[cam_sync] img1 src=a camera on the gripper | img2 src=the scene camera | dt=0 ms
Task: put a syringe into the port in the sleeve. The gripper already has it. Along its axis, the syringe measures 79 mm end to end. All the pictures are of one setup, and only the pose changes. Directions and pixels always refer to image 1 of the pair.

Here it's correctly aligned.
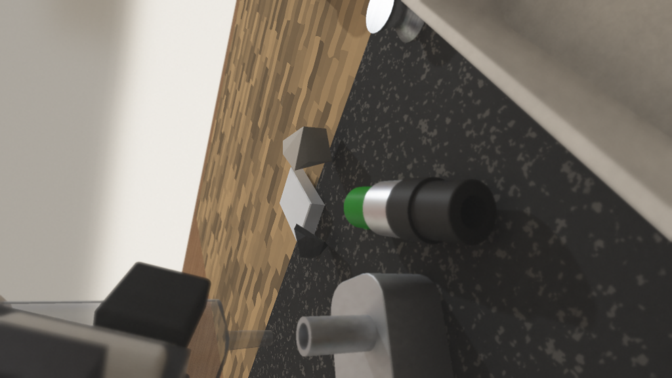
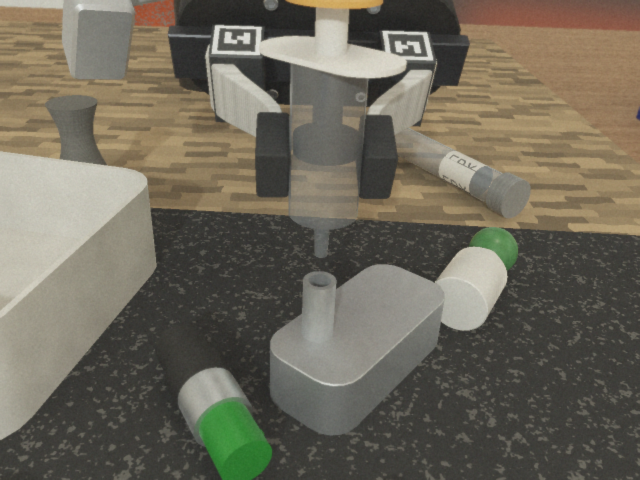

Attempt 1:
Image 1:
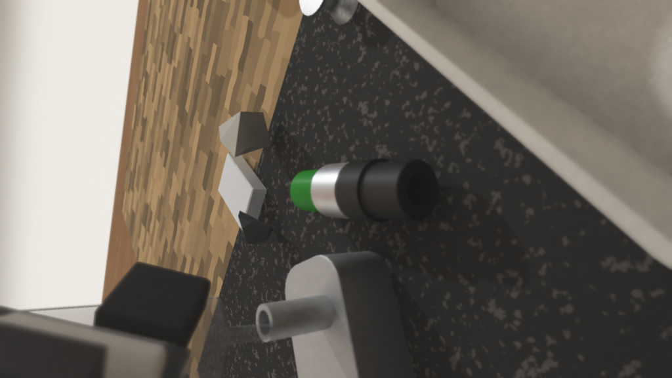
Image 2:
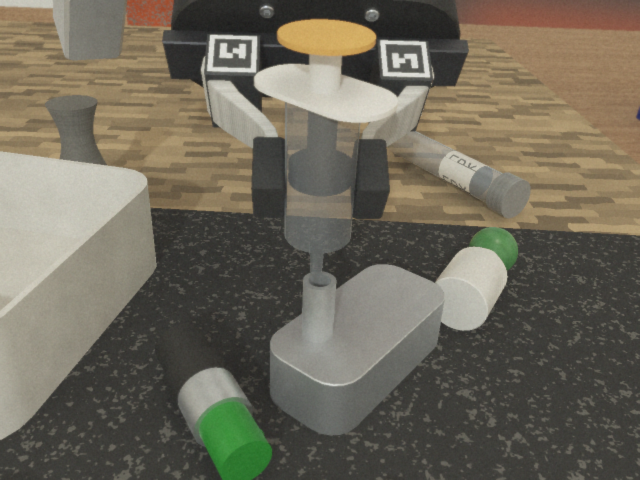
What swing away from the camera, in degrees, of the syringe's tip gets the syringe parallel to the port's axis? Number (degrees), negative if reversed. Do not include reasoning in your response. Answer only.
3
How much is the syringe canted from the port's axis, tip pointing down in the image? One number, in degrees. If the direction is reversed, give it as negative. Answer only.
4
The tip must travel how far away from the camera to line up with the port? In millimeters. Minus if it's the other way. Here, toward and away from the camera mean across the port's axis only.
4.0
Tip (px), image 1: (268, 331)
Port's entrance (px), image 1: (263, 322)
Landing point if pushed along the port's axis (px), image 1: (271, 330)
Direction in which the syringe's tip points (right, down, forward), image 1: [0.84, 0.07, 0.53]
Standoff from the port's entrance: 0.7 mm

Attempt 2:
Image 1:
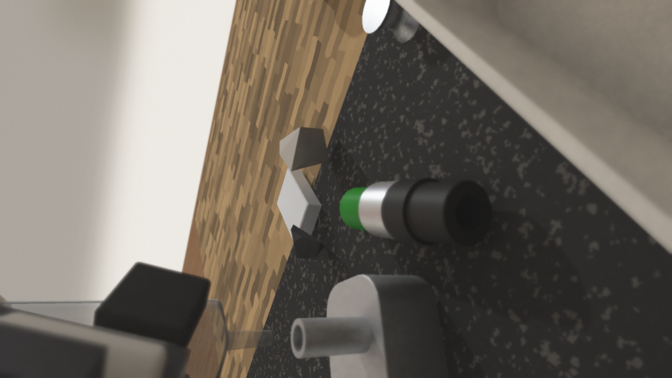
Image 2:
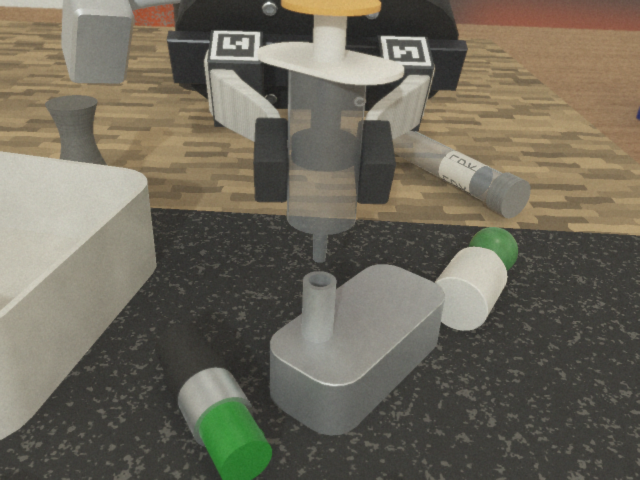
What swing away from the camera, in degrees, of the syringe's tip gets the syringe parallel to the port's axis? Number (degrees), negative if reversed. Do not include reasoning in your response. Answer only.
0
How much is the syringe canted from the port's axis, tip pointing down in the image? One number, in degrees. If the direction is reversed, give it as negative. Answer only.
0
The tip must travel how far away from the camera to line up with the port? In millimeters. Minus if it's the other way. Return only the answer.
0.2
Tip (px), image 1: (270, 338)
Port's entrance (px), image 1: (297, 338)
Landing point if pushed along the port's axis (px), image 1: (298, 336)
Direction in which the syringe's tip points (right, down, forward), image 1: [0.88, 0.11, 0.45]
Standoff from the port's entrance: 8.4 mm
